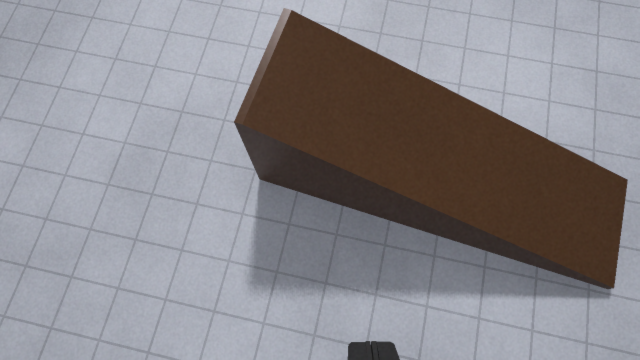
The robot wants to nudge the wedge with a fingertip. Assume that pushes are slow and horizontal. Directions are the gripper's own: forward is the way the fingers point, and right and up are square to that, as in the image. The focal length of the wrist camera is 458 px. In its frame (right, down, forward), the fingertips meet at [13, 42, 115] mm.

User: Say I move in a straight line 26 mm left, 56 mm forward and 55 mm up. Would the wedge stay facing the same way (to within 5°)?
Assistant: No.

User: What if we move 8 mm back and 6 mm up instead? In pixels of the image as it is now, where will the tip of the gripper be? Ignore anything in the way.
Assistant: [374, 357]
